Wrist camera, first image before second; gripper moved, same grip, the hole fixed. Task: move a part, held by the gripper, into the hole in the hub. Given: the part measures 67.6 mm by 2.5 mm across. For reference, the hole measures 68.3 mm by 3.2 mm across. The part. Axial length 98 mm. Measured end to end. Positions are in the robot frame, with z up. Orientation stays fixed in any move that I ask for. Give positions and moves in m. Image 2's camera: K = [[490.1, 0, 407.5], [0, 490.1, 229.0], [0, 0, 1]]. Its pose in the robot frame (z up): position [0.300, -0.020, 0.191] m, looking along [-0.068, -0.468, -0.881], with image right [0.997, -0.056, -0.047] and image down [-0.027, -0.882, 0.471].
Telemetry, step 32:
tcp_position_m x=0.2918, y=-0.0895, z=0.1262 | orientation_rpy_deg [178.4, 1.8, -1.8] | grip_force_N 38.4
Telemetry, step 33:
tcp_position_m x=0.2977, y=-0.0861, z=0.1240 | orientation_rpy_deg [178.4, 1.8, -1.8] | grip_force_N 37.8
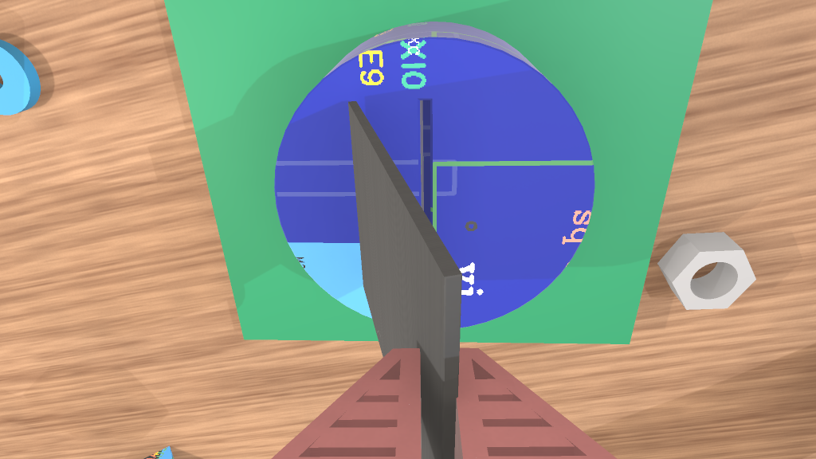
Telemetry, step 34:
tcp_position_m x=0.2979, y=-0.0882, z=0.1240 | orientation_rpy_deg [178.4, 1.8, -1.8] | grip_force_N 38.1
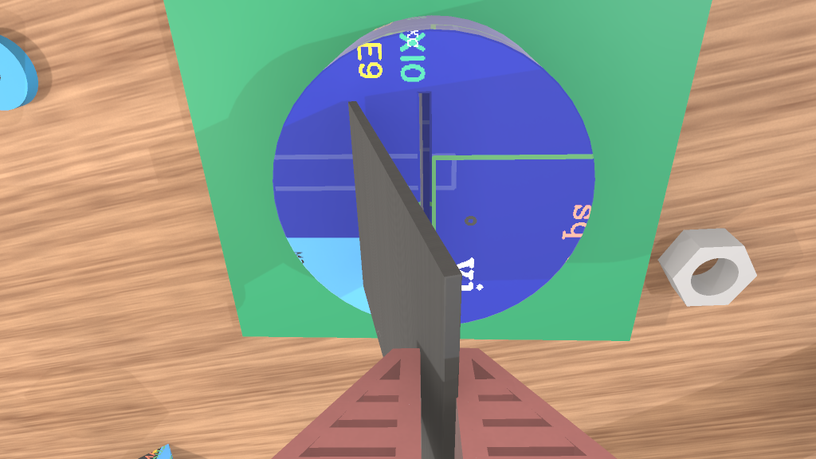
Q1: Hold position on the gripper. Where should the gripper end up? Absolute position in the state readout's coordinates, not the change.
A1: x=0.2979, y=-0.0882, z=0.1240

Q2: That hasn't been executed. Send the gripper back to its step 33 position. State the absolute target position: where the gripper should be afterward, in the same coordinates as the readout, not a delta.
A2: x=0.2977, y=-0.0861, z=0.1240

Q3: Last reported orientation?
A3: [178.4, 1.8, -1.8]
